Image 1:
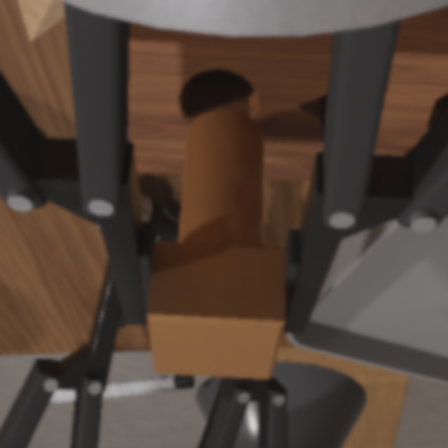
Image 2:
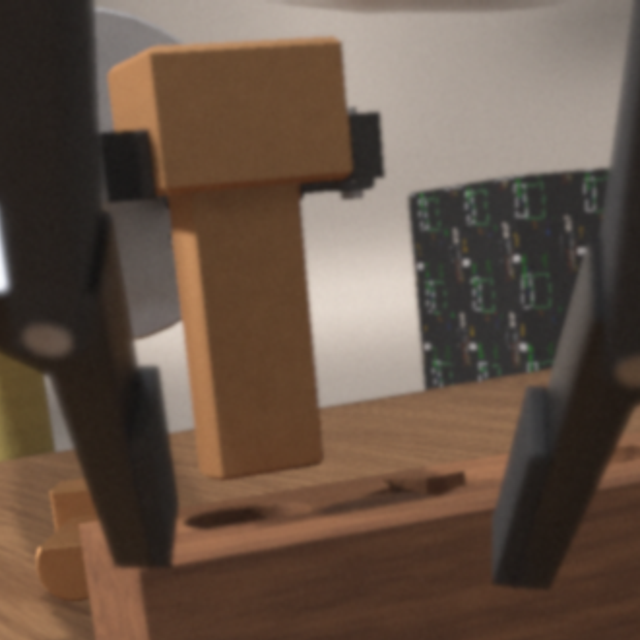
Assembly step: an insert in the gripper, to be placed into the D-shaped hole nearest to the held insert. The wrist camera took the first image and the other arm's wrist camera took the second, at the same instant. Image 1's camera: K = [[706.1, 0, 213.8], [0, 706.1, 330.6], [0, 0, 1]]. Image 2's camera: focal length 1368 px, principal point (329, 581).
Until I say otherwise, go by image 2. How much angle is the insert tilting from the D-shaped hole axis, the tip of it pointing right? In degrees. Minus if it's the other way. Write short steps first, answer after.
Tip at (262, 468)
50 mm back along its center line: (230, 161)
If it were straight, that would be at (226, 162)
The difference has a component of 4.0 px right
At about 6.24 px/mm, that's 4.0 / 6.24 = 0.6 mm
Its tail end leans asin(0.6 / 50) = 1° that way, so its tip points left
Answer: -1
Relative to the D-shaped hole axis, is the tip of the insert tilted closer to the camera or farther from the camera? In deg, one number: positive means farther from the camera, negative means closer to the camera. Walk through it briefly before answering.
If it were straight, the insert would be seen about 82° from end-on
It's seen about 79° from end-on
Its tail end leans 82 - 79 = 3° closer to the camera, so its tip points farther from the camera
Answer: 3
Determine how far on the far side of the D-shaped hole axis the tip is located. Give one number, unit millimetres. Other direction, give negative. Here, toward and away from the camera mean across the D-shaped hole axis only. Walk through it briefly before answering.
Image 2: tip at (262, 468), D-shaped hole at (247, 515)
Image 1: tip at (225, 136), D-shaped hole at (218, 102)
Let g be the gap along the axis, d the offset away from image 2's camera, and s the offset to the right in image 2
s ≈ 3.5 mm
In image 2 it looks 7.7 mm out along the axis: 0.98 g + 0.18 d = 7.7
In image 1 it looks 8.6 mm out along the axis: 0.66 g - 0.72 d + 0.2 s = 8.6
Solving: g = 8.4 mm, d = -3.2 mm
Answer: -3.2
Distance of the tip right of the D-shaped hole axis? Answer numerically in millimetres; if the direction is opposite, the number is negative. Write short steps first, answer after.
Tip at (262, 468), D-shaped hole at (247, 515)
Gap along the axis ≈ 8.4 mm
Pushed straight in, it lands at (267, 516)
Its miss has a component of 20.2 px right
Scale that way ≈ 5.81 px/mm
Offset = 20.2 / 5.81 = 3.5 mm
Answer: 3.5
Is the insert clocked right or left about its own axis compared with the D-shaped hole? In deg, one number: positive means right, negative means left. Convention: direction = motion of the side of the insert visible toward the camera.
0
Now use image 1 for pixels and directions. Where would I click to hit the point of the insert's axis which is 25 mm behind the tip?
(221, 208)
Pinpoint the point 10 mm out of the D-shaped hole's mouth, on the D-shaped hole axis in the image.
(217, 128)
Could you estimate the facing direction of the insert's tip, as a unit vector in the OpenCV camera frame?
[0.05, -0.89, 0.46]
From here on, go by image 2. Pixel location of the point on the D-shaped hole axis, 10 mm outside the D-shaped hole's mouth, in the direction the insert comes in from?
(240, 458)
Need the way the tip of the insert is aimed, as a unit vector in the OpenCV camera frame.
[0.09, 0.96, 0.28]
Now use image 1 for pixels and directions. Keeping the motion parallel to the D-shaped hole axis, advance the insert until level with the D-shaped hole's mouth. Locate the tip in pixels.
(226, 114)
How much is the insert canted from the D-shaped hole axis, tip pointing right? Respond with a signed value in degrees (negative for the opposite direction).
0
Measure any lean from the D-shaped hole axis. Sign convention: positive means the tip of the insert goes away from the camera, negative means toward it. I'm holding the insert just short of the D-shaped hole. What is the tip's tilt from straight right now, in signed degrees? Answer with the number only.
-3
